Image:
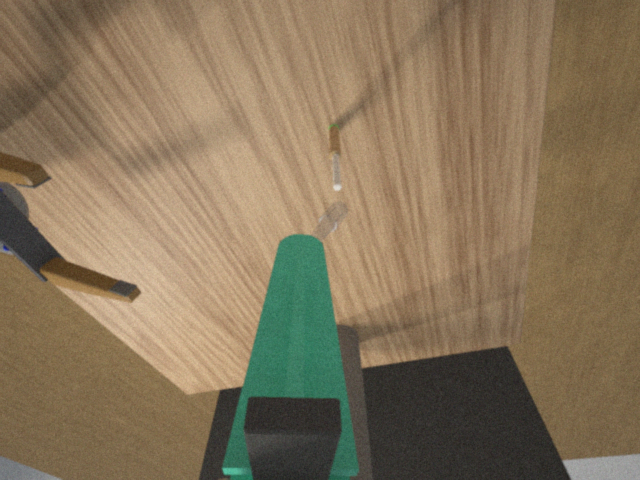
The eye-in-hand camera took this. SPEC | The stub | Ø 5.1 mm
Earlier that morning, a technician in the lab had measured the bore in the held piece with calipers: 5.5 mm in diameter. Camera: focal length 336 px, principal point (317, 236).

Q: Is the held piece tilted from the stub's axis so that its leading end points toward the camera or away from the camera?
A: away
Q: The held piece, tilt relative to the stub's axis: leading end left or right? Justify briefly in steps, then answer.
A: Leading end at (339, 209)
30 mm back along its center line: (317, 236)
If it were straight, that would be at (342, 243)
The difference has a component of 24.3 px left
At about 1.97 px/mm, that's 24.3 / 1.97 = 12.3 mm
Its tail end leans asin(12.3 / 30) = 24° that way, so its leading end points right
Answer: right
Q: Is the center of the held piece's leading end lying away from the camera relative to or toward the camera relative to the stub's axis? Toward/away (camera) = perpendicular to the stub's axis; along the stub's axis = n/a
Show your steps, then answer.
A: Leading end at (339, 209), stub at (337, 187)
Gap along the axis ≈ 28.9 mm
Pushed straight on, it lands at (337, 183)
Its miss has a component of 4.5 px toward the camera
Scale that way ≈ 1.34 px/mm
Offset = 4.5 / 1.34 = 3.4 mm
Answer: toward
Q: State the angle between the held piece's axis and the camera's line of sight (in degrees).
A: 37 degrees
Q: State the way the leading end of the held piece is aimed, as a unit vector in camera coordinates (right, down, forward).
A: [0.43, -0.52, 0.73]
